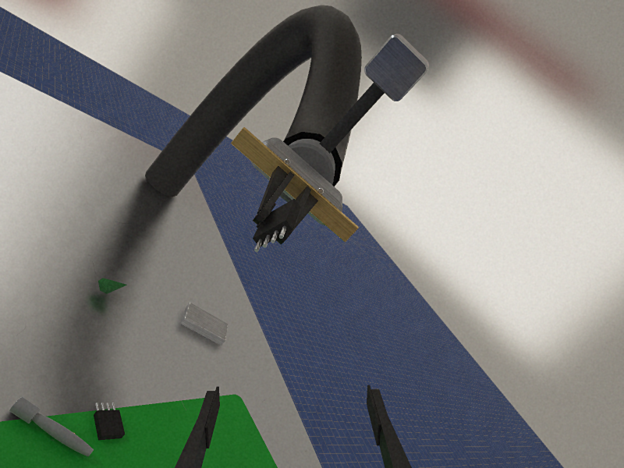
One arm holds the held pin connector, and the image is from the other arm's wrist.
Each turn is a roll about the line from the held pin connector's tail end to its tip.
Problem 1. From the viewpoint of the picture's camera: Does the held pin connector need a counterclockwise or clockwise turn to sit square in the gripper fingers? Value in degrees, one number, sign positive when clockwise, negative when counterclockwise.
-17

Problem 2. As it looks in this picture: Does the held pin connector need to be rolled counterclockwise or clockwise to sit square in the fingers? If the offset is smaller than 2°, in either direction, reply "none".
counterclockwise

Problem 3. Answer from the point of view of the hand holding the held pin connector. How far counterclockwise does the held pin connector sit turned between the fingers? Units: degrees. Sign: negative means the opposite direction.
+17

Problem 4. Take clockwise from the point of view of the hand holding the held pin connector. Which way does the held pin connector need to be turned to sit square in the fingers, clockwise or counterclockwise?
clockwise
